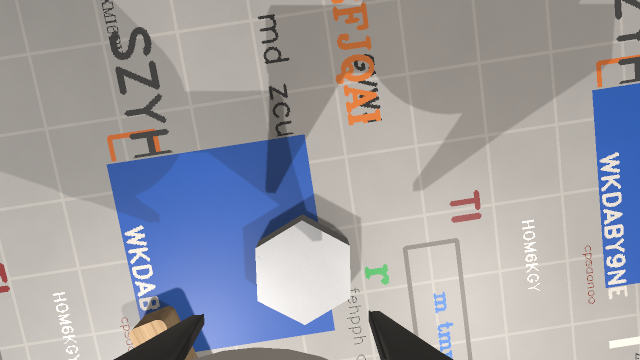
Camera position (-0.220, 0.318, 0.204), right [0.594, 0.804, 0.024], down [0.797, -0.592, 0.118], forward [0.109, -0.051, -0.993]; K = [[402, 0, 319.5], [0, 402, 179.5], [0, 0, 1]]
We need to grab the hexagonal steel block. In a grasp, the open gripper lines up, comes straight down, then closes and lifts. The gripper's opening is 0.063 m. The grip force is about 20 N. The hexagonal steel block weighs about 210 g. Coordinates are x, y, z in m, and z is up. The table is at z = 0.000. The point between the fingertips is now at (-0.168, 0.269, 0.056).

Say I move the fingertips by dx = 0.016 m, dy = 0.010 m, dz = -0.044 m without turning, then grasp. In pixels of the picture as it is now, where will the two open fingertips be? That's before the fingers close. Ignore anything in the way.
(264, 290) and (391, 288)

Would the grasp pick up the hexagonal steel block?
No
